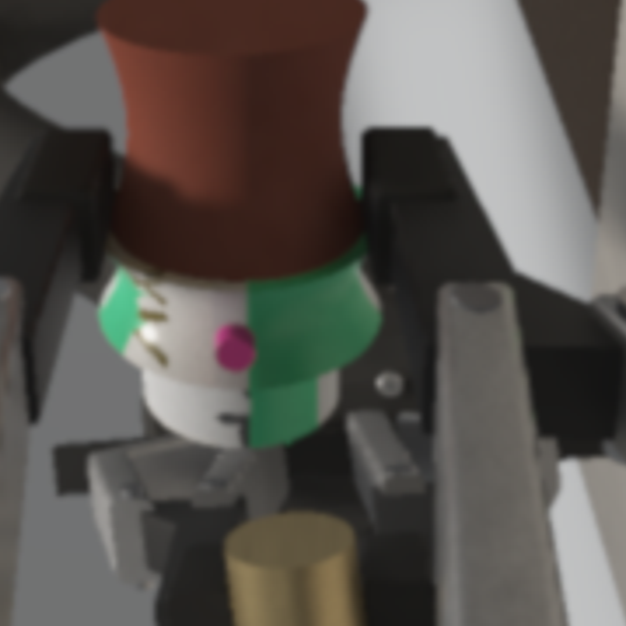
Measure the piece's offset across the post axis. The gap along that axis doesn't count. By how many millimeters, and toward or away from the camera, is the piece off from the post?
3.0 mm away from the camera.
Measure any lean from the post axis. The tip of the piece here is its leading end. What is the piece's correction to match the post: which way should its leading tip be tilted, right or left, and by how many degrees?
Right, 6 degrees
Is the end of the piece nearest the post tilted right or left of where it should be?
left
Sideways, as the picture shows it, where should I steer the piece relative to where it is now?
Further right
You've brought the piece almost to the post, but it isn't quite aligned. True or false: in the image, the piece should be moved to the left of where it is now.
False
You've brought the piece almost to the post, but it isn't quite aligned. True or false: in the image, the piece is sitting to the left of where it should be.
True
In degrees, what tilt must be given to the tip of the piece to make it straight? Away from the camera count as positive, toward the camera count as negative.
-19°
